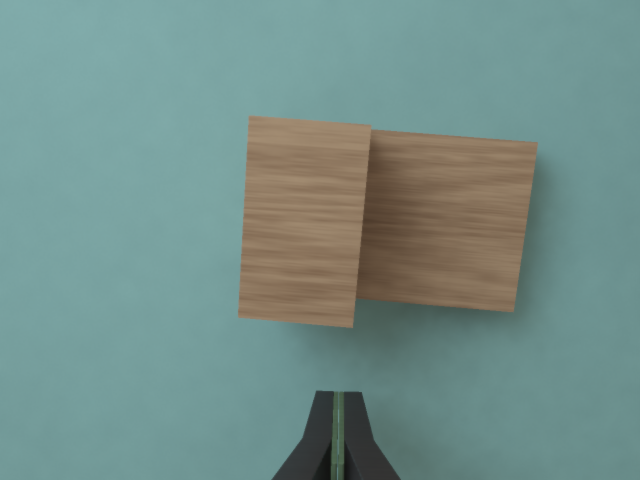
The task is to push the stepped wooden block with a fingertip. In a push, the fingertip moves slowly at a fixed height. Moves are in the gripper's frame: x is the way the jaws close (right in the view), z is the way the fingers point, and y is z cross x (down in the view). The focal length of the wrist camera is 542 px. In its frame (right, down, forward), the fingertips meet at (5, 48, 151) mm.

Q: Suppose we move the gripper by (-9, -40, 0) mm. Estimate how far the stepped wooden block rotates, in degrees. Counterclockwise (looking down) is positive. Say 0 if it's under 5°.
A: -9

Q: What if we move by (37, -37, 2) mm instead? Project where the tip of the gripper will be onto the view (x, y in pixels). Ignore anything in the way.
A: (480, 283)
